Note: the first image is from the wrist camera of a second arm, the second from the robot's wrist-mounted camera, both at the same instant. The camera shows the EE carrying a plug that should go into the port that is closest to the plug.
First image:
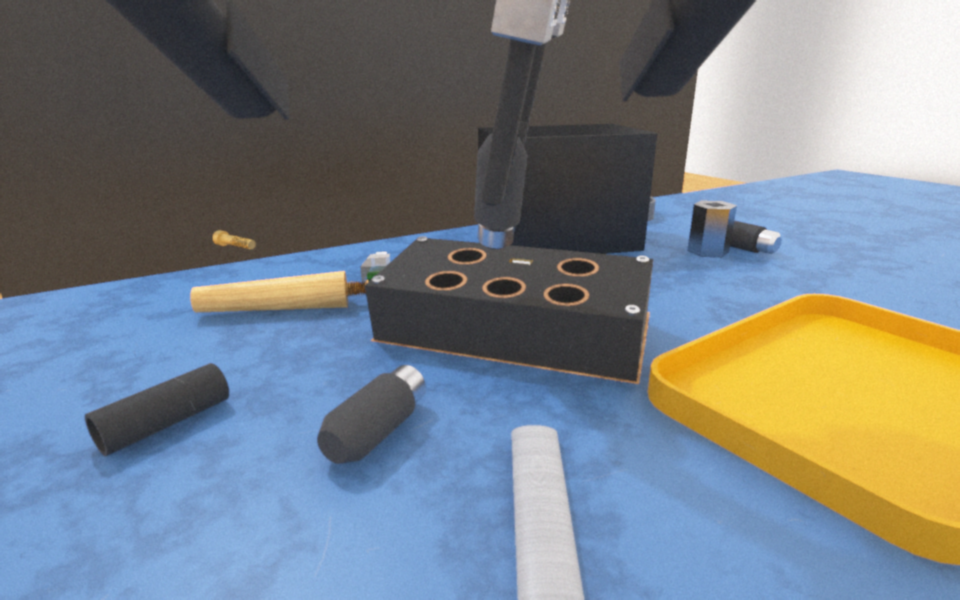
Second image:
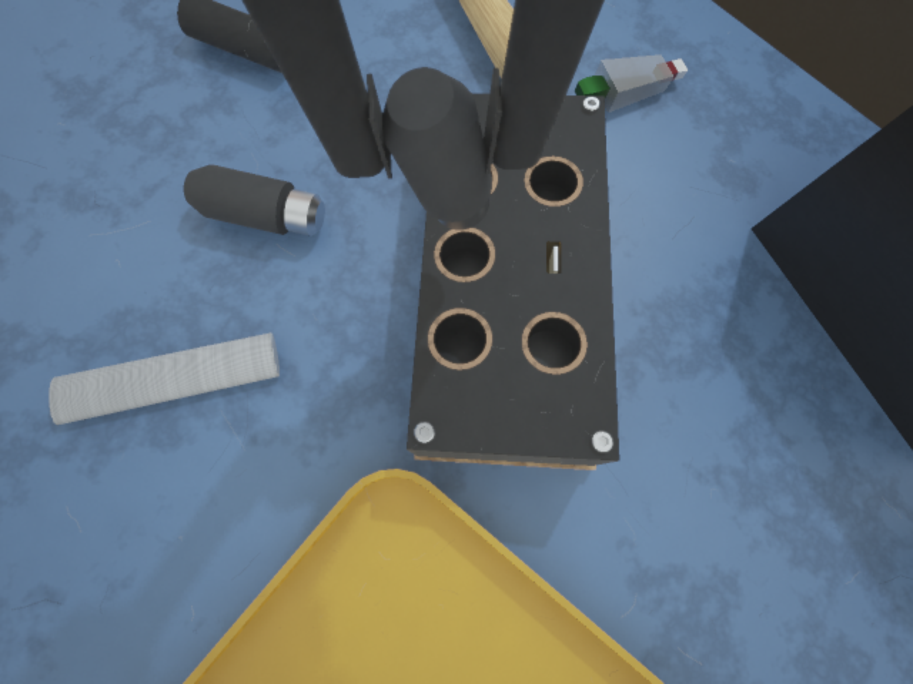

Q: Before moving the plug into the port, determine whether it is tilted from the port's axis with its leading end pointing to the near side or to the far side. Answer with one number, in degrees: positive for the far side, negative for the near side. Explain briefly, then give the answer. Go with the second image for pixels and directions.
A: Leading end at (462, 206)
50 mm back along its center line: (422, 105)
If it were straight, that would be at (458, 71)
The difference has a component of 28.0 px to the near side
At about 3.85 px/mm, that's 28.0 / 3.85 = 7.3 mm
Its rear end leans asin(7.3 / 50) = 8° that way, so its leading end points to the far side
Answer: +8
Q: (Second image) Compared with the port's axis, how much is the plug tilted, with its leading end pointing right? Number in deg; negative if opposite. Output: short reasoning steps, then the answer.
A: Leading end at (462, 206)
50 mm back along its center line: (422, 105)
If it were straight, that would be at (458, 71)
The difference has a component of 37.0 px left
At about 4.81 px/mm, that's 37.0 / 4.81 = 7.7 mm
Its rear end leans asin(7.7 / 50) = 9° that way, so its leading end points right
Answer: +9
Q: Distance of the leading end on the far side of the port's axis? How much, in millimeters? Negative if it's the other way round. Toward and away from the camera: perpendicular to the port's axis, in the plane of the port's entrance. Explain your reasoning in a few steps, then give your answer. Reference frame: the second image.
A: The second image: leading end at (462, 206), port at (464, 253)
The first image: leading end at (494, 242), port at (504, 287)
Let g be the gap along the axis, d the offset away from the second image's camera, and s the offset to the right in the second image
s ≈ -0.2 mm
In the second image it looks 14.4 mm out along the axis: 0.46 g + 0.89 d = 14.4
In the first image it looks 21.6 mm out along the axis: 0.89 g + 0.11 d + 0.45 s = 21.6
Solving: g = 23.9 mm, d = 3.8 mm
Answer: +3.8
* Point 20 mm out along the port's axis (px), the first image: (503, 250)
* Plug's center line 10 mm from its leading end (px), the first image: (496, 224)
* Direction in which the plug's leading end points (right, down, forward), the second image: [0.17, 0.14, 0.97]
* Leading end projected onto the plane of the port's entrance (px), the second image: (463, 244)
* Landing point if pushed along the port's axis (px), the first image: (496, 286)
